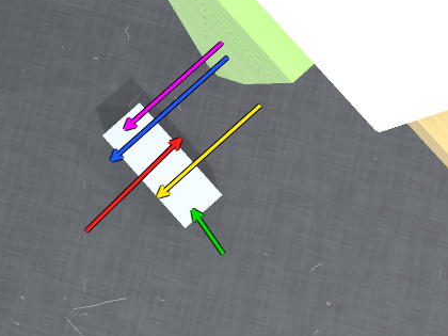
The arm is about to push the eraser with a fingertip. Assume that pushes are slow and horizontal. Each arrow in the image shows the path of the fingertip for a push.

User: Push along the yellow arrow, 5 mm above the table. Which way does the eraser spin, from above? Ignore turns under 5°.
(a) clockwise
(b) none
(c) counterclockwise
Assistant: a
